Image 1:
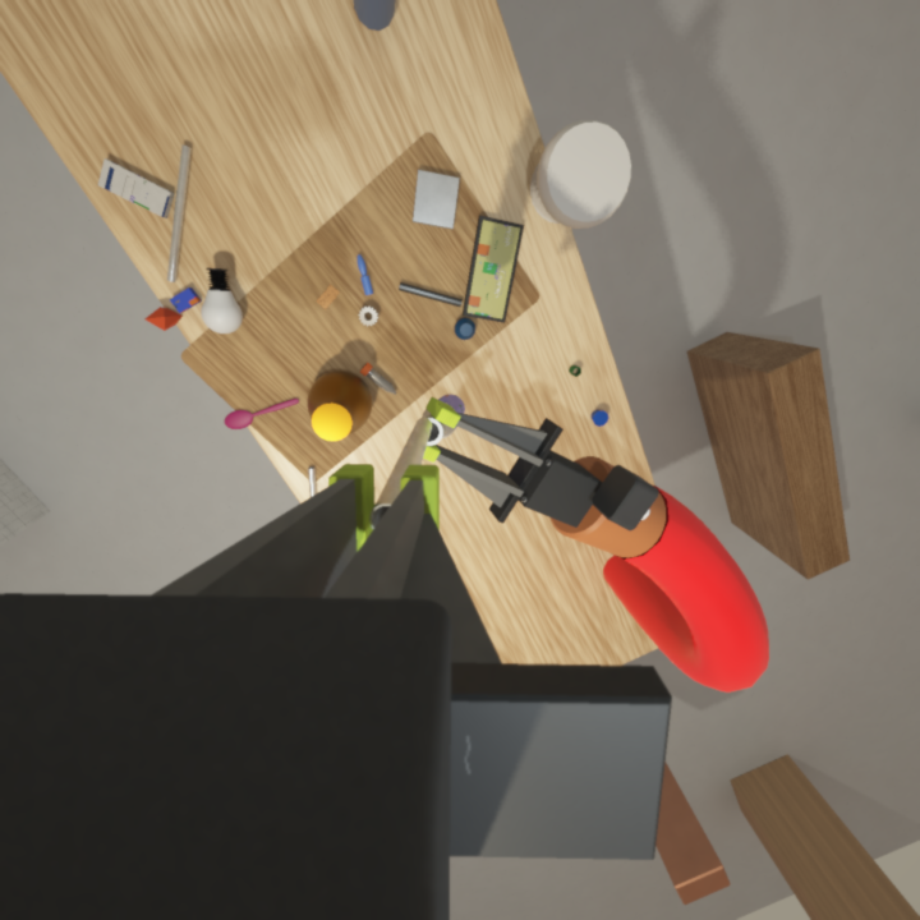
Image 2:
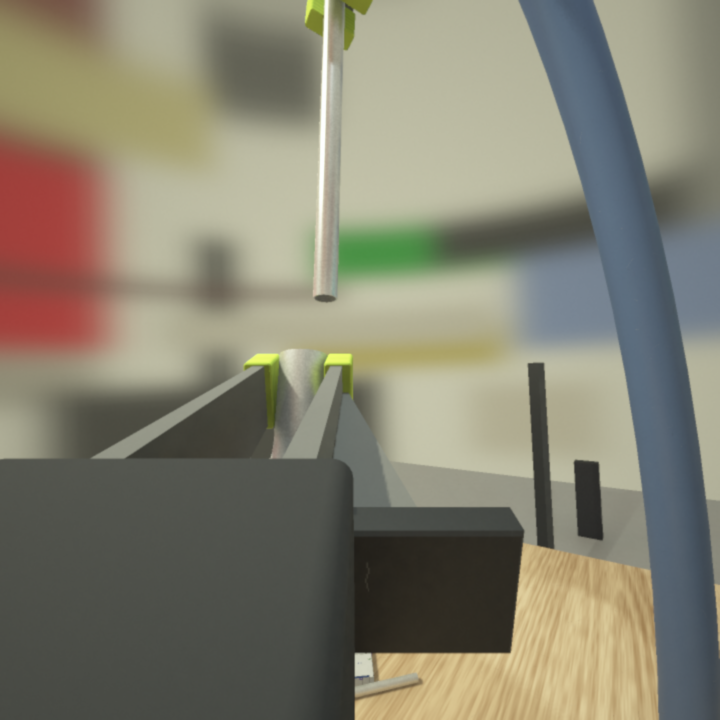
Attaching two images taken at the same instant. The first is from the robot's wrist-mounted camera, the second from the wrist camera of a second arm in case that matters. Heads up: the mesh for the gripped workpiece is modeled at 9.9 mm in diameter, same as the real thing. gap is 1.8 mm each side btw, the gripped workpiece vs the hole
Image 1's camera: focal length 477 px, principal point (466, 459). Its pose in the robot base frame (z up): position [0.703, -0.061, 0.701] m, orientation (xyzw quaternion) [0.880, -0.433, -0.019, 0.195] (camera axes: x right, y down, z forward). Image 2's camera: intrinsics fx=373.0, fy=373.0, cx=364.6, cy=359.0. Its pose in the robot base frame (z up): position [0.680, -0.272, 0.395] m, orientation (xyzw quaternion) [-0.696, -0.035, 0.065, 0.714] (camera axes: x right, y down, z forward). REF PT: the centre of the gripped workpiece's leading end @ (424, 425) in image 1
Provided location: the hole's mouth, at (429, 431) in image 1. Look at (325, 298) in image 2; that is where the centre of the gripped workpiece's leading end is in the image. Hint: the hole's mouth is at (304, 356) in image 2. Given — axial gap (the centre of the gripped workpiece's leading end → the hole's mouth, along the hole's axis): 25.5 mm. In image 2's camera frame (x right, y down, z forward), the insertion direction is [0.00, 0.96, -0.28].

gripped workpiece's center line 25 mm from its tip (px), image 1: (420, 433)
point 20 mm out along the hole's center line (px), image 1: (424, 436)
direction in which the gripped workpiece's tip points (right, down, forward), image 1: [-0.02, -0.24, 0.97]
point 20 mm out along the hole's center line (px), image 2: (306, 307)
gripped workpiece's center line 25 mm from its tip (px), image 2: (327, 242)
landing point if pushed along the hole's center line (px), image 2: (323, 358)
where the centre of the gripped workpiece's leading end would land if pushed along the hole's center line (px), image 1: (429, 420)

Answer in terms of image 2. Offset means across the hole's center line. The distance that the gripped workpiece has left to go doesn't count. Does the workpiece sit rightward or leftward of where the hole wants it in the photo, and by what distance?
Rightward, 7.4 mm

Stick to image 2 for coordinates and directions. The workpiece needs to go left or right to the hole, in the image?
Left

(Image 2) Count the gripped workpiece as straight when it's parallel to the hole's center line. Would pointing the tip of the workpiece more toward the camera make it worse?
No

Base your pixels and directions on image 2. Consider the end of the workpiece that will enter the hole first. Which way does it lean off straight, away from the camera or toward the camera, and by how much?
Away from the camera, 5°

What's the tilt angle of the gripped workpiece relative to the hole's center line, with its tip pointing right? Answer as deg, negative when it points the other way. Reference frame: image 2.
0
